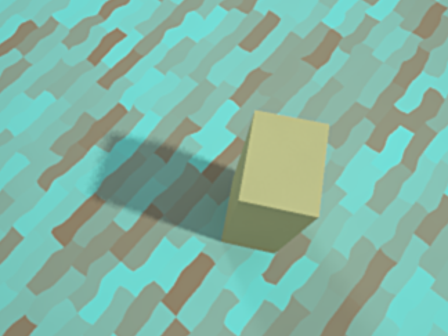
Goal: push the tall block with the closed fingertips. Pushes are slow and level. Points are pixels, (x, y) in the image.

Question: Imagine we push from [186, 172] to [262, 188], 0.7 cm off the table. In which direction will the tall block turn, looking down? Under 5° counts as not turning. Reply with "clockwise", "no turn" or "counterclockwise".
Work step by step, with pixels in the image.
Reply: In the image, it goes mostly right.
The center of mass is at [266, 192]. Projected to the push's height, it's at [255, 210].
The push's line passes above the center of mass.
Pushing right, above the center of mass, turns it clockwise.
Answer: clockwise
